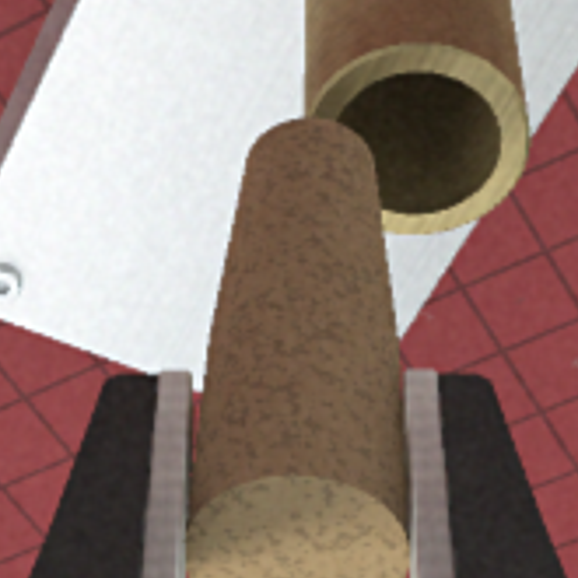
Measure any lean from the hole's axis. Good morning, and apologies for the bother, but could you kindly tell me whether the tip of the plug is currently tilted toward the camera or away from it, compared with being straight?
Toward

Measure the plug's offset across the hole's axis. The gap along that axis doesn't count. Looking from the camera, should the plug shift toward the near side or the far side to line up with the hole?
Far side

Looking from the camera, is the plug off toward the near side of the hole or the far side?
Near side

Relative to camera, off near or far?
Near

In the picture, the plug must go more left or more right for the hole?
More right

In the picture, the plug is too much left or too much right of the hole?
Too much left

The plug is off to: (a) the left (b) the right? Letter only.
a
